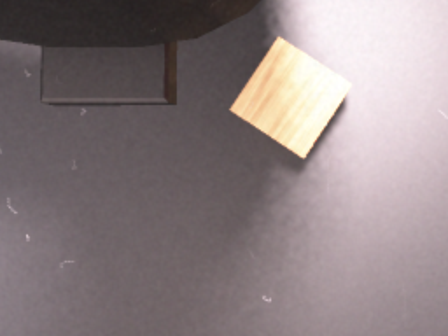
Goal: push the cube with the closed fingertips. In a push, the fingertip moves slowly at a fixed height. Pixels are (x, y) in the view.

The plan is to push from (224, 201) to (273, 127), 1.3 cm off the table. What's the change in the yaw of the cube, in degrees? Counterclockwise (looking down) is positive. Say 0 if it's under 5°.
0
